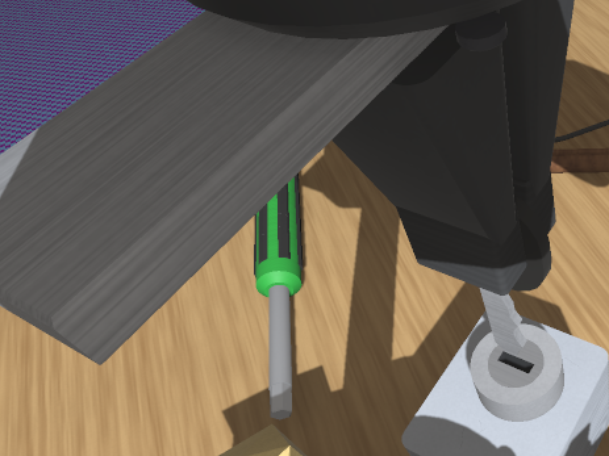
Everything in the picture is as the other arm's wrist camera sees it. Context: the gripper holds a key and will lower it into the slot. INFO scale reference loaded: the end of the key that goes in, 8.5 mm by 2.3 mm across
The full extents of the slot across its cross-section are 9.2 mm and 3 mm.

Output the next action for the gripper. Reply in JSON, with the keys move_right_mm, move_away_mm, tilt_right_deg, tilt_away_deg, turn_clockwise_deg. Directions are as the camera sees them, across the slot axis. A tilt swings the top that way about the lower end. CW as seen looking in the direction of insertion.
{"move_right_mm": -0.2, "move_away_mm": 0.2, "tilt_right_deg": 0, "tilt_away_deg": 0, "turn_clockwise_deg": 0}
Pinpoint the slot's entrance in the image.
(515, 362)
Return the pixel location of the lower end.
(513, 351)
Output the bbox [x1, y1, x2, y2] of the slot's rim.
[497, 351, 534, 374]
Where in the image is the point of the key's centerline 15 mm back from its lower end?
(505, 317)
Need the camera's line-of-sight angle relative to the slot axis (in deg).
31
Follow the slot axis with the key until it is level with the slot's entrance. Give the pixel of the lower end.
(516, 362)
